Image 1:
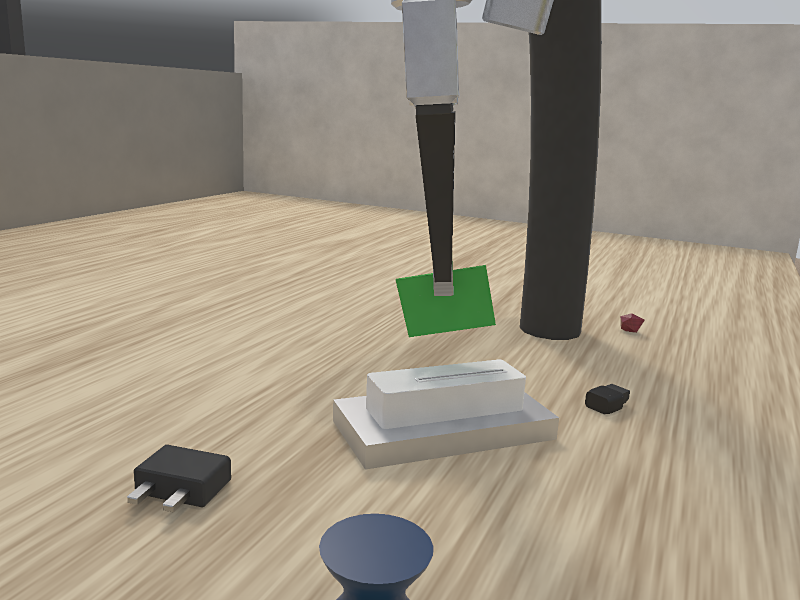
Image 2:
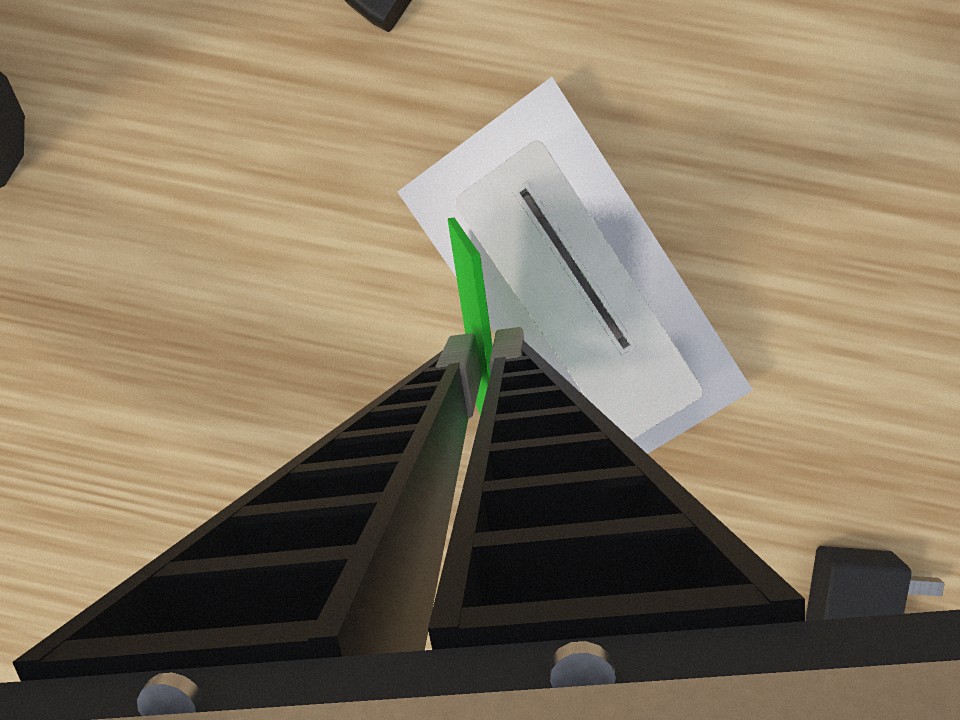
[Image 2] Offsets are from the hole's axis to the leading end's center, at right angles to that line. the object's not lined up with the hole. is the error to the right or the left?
to the left
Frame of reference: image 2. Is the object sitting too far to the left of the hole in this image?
Yes
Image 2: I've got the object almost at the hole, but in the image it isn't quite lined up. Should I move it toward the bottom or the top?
top
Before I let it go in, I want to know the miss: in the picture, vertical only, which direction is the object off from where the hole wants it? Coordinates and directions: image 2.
Down
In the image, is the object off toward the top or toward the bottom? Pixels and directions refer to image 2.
Bottom
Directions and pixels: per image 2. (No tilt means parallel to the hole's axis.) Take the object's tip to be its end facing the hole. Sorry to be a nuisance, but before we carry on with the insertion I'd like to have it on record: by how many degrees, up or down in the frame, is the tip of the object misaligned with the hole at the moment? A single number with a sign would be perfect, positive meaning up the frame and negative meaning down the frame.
+11°
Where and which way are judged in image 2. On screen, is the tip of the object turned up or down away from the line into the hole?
up
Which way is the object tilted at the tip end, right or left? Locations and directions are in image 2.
Left
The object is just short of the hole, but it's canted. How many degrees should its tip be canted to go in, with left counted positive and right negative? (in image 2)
-14°
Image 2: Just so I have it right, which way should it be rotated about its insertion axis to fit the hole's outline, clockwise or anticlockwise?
Anticlockwise
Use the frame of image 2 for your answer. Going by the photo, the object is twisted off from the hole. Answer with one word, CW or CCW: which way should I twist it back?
CCW
